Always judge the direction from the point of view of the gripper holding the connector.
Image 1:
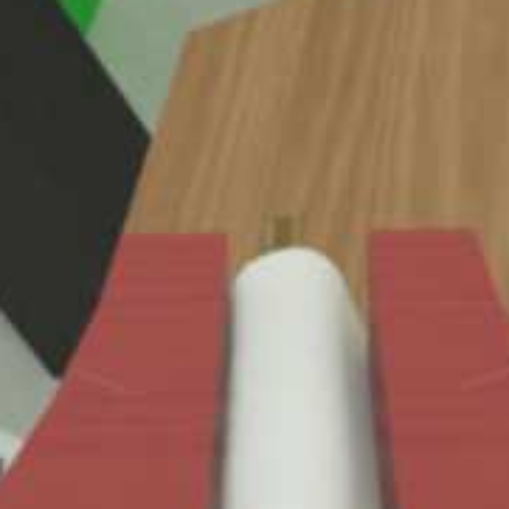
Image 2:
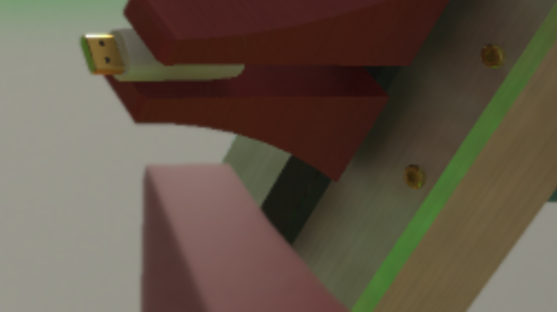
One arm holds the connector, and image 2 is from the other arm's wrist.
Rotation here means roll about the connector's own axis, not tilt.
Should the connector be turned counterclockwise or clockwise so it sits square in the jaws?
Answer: Clockwise
